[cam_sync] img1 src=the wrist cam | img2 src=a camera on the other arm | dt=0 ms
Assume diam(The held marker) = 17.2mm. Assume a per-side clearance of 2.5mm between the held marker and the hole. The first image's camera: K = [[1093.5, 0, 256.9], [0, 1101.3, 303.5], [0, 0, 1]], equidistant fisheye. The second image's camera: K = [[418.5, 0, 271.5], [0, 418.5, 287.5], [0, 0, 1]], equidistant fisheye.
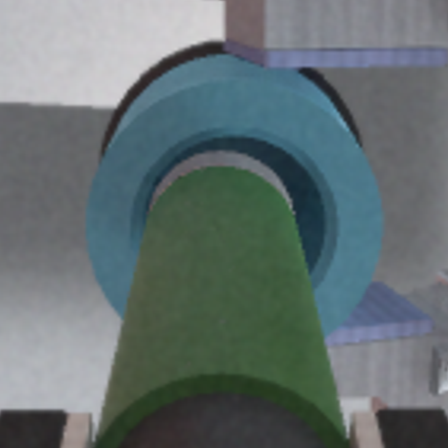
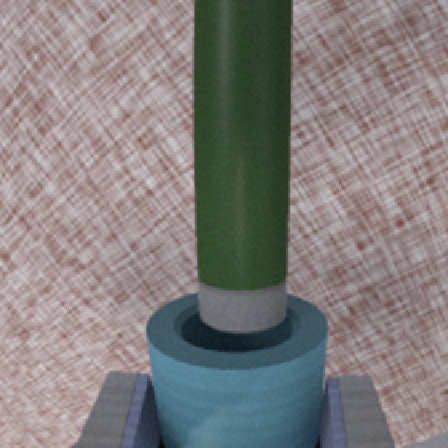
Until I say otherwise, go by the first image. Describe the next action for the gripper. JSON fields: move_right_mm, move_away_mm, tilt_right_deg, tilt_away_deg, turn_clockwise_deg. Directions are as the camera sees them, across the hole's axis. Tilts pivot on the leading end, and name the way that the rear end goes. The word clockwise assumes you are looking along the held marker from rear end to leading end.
{"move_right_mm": 1.6, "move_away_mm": 1.2, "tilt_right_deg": 0, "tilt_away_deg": 0, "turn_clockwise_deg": 0}
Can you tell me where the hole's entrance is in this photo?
(234, 229)
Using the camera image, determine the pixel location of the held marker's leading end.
(221, 220)
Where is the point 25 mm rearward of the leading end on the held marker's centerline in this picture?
(221, 289)
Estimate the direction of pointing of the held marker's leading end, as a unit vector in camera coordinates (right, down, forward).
[-0.03, -0.33, 0.94]
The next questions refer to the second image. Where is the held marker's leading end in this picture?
(243, 316)
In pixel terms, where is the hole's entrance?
(236, 320)
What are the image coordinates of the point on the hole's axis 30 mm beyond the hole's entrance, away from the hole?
(234, 164)
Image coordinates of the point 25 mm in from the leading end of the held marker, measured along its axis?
(241, 190)
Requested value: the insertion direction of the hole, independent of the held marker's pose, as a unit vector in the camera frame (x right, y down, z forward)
[-0.01, 0.93, 0.36]
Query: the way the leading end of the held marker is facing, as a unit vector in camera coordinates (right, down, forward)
[-0.01, 0.93, 0.36]
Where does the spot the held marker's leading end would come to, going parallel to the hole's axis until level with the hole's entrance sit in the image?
(243, 317)
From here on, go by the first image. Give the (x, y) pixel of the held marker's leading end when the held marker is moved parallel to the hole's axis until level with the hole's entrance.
(221, 220)
